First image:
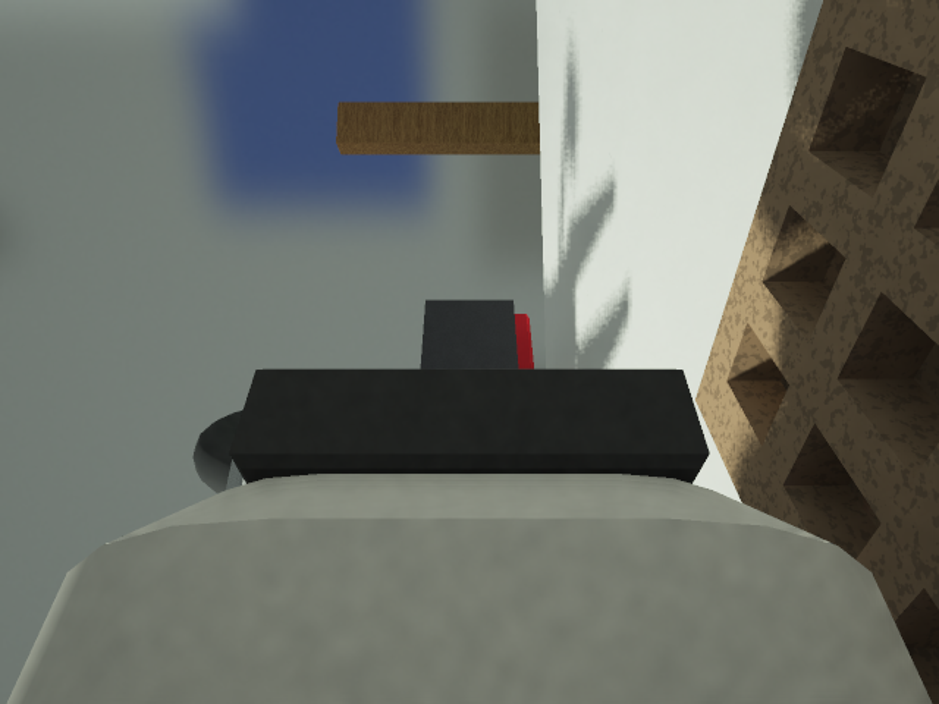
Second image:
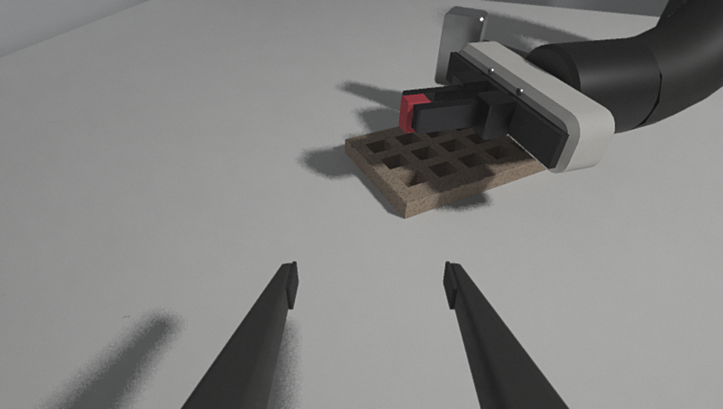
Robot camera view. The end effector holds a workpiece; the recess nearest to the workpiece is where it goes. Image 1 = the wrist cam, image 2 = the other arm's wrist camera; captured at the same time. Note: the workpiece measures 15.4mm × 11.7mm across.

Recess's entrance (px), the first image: (754, 382)
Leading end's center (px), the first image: (529, 360)
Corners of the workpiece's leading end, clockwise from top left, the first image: (529, 318), (534, 371), (530, 404), (525, 352)
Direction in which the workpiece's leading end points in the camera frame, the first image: [1.00, 0.00, 0.00]
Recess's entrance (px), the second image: (412, 178)
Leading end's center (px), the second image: (412, 128)
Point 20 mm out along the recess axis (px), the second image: (416, 155)
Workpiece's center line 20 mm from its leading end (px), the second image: (415, 99)
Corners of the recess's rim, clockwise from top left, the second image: (396, 176), (417, 169), (429, 180), (407, 187)
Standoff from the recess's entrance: 43 mm
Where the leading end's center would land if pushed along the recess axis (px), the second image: (405, 180)
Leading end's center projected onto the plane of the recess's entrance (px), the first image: (742, 360)

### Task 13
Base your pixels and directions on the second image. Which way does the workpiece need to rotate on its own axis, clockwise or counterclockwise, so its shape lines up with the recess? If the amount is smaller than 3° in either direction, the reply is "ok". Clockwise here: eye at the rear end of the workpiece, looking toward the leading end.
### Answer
Counterclockwise

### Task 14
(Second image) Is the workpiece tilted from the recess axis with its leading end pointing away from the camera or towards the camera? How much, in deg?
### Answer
0°

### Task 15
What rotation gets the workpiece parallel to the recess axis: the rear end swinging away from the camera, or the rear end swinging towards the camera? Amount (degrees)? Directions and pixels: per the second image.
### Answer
0°

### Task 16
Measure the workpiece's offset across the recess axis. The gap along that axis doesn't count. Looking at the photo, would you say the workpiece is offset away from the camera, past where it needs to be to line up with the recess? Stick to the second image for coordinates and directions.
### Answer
No

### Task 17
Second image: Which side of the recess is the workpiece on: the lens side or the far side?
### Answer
the lens side

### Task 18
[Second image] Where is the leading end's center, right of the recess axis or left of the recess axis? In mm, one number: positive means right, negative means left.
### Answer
-5

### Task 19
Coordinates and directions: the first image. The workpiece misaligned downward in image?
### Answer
No
